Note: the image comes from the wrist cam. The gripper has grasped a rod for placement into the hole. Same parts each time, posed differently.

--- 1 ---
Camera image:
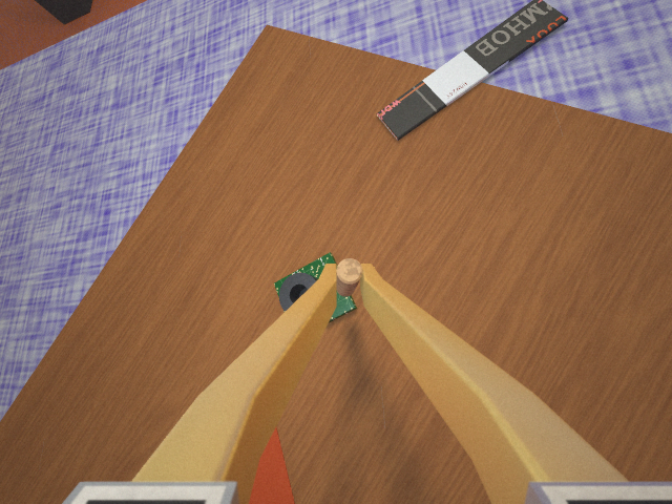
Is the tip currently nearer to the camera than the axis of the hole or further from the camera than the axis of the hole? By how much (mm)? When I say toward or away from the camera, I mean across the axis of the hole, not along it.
Nearer, 30 mm
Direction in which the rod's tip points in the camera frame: [0.00, 0.24, 0.97]

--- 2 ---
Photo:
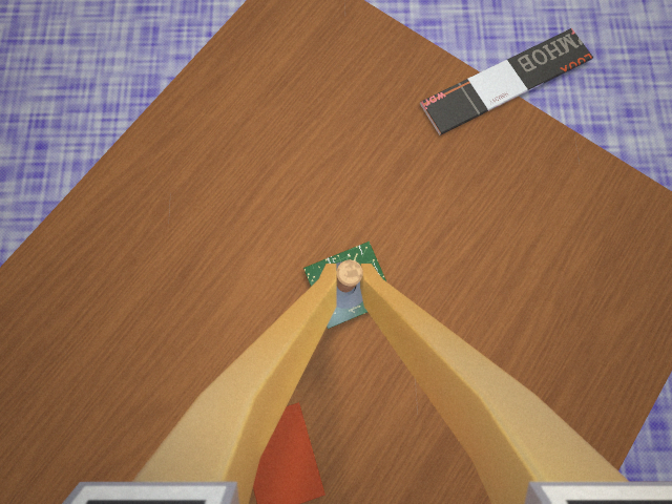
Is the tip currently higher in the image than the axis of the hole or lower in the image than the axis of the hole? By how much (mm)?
0 mm
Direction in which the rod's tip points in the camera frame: [0.00, 0.17, 0.98]

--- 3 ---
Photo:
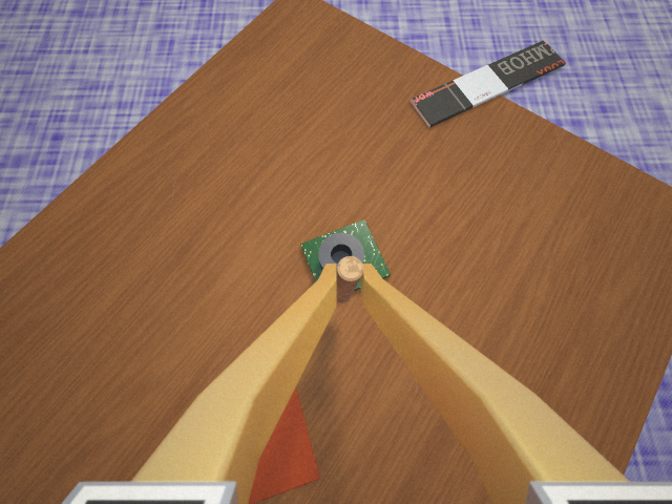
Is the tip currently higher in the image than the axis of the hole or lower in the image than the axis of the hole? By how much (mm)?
Lower, 24 mm
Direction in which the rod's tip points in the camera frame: [-0.05, 0.32, 0.95]
